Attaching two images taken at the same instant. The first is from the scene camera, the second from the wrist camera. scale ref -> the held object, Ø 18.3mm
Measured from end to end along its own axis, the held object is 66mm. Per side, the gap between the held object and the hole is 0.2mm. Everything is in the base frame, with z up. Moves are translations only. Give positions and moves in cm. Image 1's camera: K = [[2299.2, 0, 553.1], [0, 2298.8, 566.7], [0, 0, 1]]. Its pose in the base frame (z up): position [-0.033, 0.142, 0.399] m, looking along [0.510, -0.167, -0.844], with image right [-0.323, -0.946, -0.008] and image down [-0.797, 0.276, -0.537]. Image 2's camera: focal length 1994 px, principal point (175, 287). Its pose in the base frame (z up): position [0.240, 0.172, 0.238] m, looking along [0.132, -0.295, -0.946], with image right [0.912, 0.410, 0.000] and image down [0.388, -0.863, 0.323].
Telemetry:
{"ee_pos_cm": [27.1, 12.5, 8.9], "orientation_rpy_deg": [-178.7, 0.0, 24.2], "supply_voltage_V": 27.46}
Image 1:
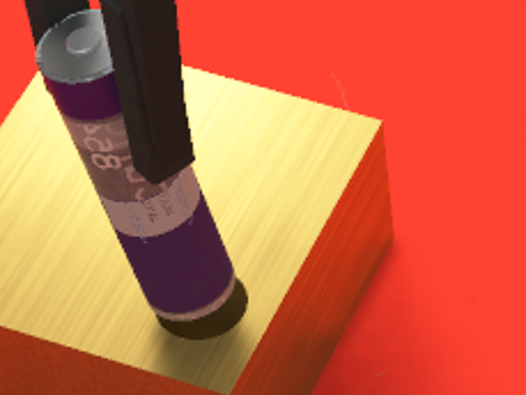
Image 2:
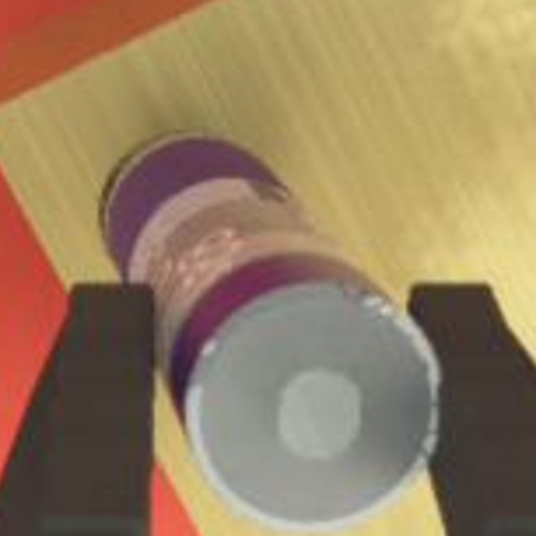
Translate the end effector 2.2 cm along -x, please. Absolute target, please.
[24.9, 12.5, 8.9]

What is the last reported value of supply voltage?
27.46 V

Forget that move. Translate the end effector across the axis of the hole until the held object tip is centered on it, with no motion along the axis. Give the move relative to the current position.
[0.0, -0.1, 0.0]
